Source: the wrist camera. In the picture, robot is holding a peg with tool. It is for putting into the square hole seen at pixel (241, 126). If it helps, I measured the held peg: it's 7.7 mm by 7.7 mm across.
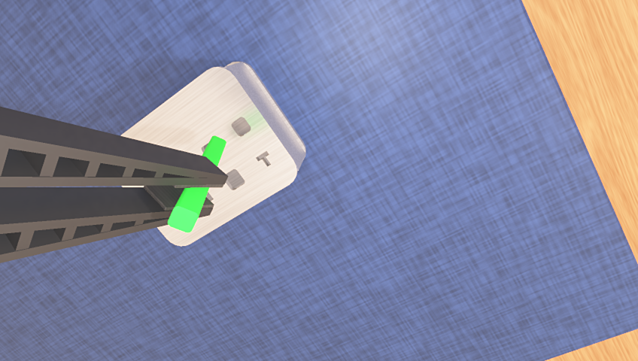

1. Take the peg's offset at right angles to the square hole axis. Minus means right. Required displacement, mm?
-8.3 mm
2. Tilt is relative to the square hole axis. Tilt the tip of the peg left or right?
Right
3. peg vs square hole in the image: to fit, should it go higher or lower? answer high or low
high
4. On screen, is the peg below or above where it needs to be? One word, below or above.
below
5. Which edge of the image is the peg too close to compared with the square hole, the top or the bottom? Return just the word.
bottom
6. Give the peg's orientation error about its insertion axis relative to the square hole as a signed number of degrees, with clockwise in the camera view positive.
-28°
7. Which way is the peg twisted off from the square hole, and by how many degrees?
Counterclockwise, 28°
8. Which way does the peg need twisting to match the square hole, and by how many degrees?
Clockwise, 28°
